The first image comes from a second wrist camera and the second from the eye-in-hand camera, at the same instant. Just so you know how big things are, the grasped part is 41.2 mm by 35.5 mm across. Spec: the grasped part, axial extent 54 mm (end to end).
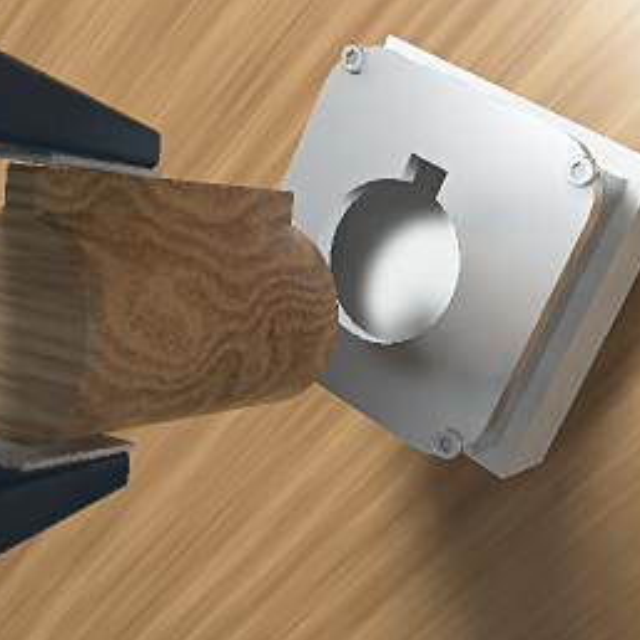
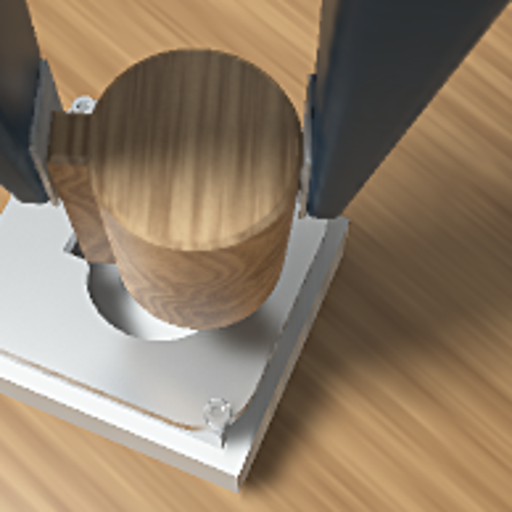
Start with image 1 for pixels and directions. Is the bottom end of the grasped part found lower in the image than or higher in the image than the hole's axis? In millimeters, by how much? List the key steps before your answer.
Leading end at (270, 311), hole at (385, 260)
Gap along the axis ≈ 29.2 mm
Pushed straight in, it lands at (352, 308)
Its miss has a component of 48.4 px toward the bottom of the picture
Scale that way ≈ 4.53 px/mm
Offset = 48.4 / 4.53 = 10.7 mm
=> lower, 10.7 mm
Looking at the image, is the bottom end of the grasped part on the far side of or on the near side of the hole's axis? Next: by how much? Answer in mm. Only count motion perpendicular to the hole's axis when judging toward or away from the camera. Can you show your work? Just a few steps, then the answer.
Image 1: leading end at (270, 311), hole at (385, 260)
Image 2: leading end at (201, 250), hole at (160, 269)
Let g be the gap along the axis, d the offset away from image 1's camera, and s the offset downward in image 1
s ≈ 10.7 mm
In image 1 it looks 21.6 mm out along the axis: 0.51 g + 0.86 d - 0.04 s = 21.6
In image 2 it looks 2.3 mm out along the axis: 0.39 g - 0.91 d - 0.15 s = 2.3
Solving: g = 29.3 mm, d = 8.3 mm
=> far side, 8.3 mm
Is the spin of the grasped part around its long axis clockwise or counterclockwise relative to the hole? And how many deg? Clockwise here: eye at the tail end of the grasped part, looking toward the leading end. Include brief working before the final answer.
Across its leading end, its midline runs from (262, 408) to (278, 211)
Matched to the hole, that would run from (237, 396) to (304, 220)
So it's rolled about 20° counterclockwise
=> counterclockwise, 20°
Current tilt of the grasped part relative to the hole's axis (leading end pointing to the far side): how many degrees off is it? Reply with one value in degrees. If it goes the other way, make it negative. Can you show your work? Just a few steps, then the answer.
Leading end at (270, 311)
50 mm back along its center line: (34, 324)
If it were straight, that would be at (56, 316)
The difference has a component of 22.3 px to the far side
At about 4.91 px/mm, that's 22.3 / 4.91 = 4.5 mm
Its tail end leans asin(4.5 / 50) = 5° that way, so its leading end points to the near side
=> -5
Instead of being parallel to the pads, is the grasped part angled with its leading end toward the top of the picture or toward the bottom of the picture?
up
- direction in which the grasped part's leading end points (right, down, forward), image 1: [0.48, -0.03, 0.87]
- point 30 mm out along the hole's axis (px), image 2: (149, 215)
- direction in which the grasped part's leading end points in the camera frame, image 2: [-0.07, 0.25, 0.97]
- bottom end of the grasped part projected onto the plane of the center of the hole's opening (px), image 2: (206, 299)
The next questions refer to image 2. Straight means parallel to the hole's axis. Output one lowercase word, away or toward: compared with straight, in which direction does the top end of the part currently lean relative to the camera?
toward
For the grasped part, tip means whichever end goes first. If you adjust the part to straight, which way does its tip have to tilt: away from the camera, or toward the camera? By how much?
Toward the camera, 5 degrees
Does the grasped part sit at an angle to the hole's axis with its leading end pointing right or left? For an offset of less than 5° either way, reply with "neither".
neither
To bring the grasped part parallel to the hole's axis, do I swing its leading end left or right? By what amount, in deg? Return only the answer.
right, 1°
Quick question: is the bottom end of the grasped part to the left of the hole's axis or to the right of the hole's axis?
right
